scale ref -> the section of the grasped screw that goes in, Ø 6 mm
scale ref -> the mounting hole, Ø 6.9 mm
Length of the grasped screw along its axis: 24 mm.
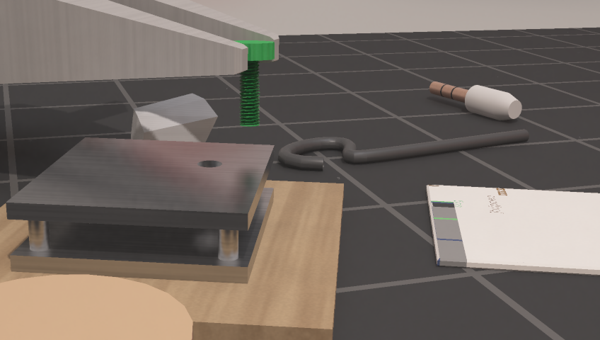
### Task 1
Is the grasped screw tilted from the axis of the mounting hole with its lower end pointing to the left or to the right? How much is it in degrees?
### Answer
0°

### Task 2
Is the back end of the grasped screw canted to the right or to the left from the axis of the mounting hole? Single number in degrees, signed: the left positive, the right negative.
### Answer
0

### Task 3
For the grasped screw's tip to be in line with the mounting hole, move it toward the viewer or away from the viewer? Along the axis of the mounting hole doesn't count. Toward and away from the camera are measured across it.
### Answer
toward

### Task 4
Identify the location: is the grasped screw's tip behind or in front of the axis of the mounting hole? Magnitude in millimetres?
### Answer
14.4 mm behind

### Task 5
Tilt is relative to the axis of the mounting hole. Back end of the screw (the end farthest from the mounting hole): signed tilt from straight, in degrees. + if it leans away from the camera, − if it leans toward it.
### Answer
5°

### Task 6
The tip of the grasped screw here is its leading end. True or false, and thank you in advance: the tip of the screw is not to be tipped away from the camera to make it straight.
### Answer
False
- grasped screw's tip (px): [249, 125]
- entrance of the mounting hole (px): [209, 163]
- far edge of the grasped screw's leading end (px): [249, 123]
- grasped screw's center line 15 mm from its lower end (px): [249, 73]
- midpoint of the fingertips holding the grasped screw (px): [261, 54]
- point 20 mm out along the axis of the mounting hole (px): [209, 92]
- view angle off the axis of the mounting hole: 74°
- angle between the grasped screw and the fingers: 85°
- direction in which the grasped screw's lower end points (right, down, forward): [-0.01, 0.98, 0.21]
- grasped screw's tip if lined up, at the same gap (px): [209, 137]
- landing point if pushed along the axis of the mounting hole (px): [249, 149]
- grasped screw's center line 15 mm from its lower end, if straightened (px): [249, 74]
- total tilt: 5°
